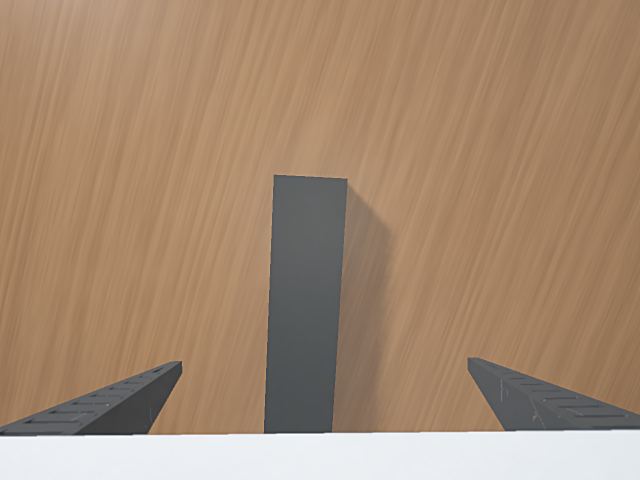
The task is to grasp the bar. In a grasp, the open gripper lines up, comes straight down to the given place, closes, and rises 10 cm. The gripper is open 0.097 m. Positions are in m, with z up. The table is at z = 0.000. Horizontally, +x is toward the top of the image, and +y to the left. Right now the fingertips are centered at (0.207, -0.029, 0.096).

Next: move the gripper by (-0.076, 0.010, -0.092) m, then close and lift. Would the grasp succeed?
Yes

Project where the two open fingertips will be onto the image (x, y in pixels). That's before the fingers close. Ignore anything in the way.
(228, 414) and (384, 412)

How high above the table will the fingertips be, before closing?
0.004 m

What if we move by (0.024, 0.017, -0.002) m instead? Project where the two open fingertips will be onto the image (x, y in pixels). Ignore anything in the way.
(130, 296) and (417, 292)

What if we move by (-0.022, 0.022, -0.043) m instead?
(173, 367) and (380, 364)
